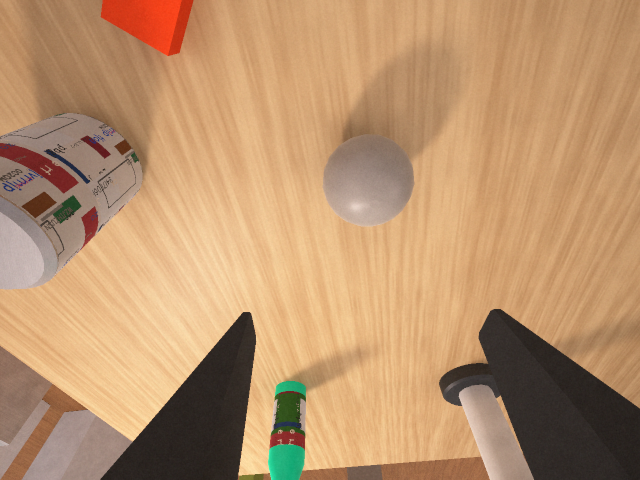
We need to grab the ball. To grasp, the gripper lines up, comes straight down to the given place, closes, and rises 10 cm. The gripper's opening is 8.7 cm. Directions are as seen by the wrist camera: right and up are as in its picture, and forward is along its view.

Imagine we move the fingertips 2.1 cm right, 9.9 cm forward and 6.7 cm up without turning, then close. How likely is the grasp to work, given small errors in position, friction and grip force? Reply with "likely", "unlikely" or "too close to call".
too close to call

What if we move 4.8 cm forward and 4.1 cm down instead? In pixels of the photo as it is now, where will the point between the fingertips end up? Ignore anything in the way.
[354, 375]

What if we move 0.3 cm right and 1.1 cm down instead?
[377, 352]

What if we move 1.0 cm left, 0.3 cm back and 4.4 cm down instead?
[344, 446]

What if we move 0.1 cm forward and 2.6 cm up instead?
[369, 253]
